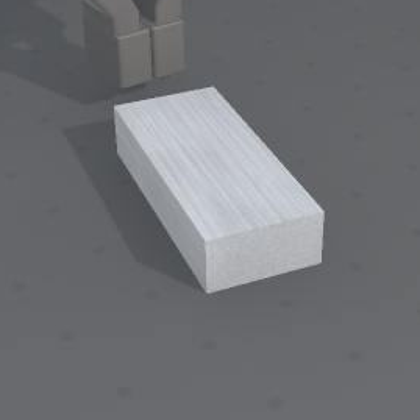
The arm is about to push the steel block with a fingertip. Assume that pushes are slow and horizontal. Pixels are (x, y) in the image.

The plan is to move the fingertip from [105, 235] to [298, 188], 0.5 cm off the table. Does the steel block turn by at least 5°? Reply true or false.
true
